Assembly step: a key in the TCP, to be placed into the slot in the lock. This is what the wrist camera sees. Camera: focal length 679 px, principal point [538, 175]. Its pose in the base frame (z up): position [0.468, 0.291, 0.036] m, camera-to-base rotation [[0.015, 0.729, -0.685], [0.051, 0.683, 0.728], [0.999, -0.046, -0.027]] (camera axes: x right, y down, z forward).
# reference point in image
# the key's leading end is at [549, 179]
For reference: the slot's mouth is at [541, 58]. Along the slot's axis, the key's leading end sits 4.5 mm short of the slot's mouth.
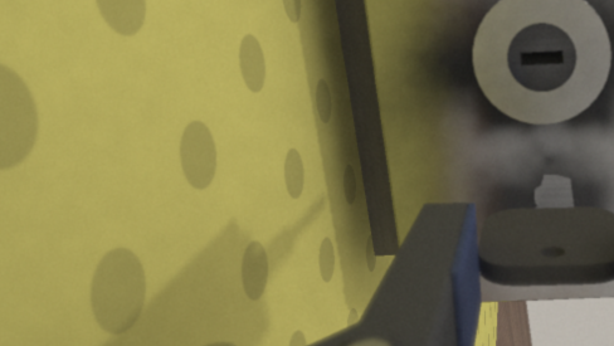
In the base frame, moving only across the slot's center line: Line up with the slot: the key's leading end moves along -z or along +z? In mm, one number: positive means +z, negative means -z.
-0.4
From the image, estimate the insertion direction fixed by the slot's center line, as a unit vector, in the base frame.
[-0.90, 0.44, 0.00]
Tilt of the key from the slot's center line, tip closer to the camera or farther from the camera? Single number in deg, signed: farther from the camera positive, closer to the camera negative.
2.4
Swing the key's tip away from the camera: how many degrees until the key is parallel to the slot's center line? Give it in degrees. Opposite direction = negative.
-2.4
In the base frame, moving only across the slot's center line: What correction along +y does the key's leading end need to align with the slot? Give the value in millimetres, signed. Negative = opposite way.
-23.2
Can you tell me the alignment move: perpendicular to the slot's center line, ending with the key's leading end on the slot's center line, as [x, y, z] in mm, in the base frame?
[-11.2, -23.2, -0.4]
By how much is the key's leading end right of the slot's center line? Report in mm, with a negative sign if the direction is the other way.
1.6
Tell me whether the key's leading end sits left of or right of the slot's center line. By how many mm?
right, 1.6 mm
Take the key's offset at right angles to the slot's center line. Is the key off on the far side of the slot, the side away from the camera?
Yes
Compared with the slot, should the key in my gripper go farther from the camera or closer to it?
It should go closer to the camera.
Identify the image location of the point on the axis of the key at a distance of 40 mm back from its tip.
[553, 260]
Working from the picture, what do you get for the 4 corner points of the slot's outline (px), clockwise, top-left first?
[519, 52], [563, 50], [563, 63], [520, 65]
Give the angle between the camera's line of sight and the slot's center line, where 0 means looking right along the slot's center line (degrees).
11.2°
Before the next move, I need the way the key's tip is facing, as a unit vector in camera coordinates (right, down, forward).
[0.00, -0.32, 0.95]
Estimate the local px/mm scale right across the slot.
4.8
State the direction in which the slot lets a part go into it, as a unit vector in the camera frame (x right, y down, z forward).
[0.01, -0.36, 0.93]
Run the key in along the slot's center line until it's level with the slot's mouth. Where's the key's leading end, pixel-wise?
[549, 172]
